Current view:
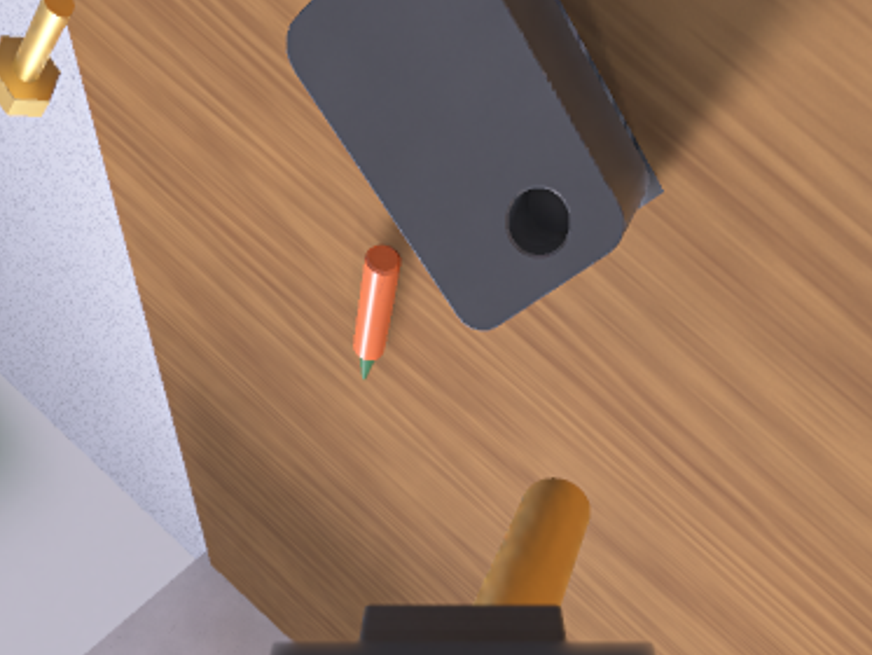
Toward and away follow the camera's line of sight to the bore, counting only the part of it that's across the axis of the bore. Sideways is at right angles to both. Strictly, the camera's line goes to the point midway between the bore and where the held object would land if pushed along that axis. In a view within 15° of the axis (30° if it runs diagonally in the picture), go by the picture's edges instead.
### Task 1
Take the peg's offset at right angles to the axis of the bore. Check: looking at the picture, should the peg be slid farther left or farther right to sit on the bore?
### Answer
Farther left

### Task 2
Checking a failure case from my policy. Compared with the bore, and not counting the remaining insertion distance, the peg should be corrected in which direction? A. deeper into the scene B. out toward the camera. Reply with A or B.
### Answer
B

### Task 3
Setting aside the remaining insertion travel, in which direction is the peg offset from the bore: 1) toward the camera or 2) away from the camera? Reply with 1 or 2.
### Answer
2

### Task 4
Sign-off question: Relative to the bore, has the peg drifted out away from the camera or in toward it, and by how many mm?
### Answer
Out away from the camera, 5.8 mm
